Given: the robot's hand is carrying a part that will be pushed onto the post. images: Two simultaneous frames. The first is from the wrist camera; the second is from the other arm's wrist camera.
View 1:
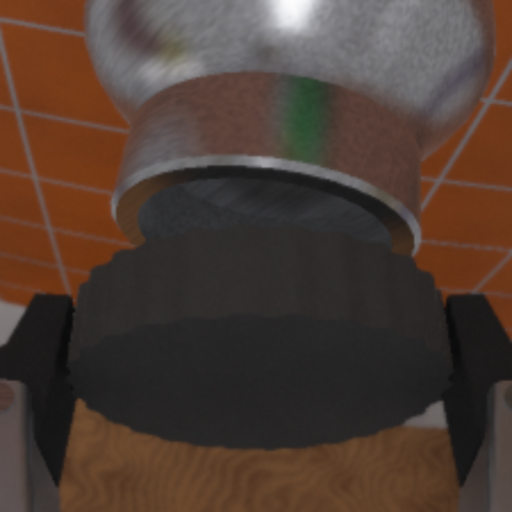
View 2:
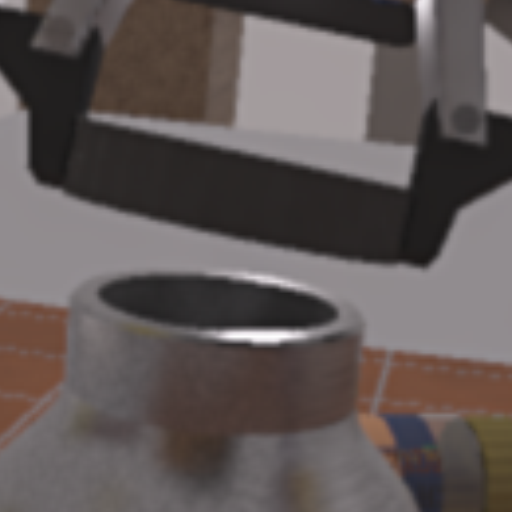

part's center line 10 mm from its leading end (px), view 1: (259, 387)
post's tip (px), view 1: (263, 241)
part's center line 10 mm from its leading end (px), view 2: (243, 163)

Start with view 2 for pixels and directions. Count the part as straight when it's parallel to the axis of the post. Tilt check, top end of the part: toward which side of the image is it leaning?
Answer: Right

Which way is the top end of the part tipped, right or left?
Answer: It's tipped right.
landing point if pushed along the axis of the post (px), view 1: (268, 248)
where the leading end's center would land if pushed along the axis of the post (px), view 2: (222, 305)
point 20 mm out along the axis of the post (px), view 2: (230, 171)
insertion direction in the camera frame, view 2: [-0.09, 0.99, 0.11]
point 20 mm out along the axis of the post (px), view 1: (245, 372)
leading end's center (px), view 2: (229, 228)
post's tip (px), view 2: (218, 301)
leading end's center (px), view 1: (259, 322)

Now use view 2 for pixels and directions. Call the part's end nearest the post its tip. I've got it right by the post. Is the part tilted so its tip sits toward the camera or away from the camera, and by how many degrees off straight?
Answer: Tip toward the camera, 8°

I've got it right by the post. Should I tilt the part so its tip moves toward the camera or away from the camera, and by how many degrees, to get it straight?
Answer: Tip away from the camera, 8°

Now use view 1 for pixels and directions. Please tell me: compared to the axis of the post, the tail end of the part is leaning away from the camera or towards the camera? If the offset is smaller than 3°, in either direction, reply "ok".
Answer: towards

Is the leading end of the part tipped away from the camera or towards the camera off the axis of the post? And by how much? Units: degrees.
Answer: away, 8°

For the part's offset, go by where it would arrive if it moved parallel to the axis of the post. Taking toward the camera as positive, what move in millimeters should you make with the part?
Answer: 2 mm

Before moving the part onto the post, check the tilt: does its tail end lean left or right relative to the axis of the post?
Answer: right

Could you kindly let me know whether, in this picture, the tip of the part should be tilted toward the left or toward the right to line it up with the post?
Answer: The tip should be tilted toward the right.
